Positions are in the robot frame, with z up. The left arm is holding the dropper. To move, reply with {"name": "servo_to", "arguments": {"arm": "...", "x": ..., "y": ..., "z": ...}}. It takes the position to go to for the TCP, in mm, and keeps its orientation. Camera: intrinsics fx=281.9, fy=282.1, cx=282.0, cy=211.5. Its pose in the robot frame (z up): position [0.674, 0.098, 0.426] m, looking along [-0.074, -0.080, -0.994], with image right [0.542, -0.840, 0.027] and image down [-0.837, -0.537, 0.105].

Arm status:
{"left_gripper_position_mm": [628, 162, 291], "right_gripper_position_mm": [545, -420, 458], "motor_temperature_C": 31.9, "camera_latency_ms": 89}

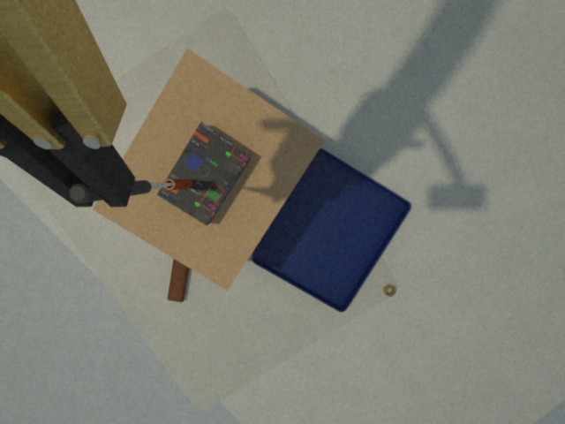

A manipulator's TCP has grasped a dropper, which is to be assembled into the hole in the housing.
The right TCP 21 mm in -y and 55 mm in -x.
{"name": "servo_to", "arguments": {"arm": "right", "x": 490, "y": -441, "z": 458}}
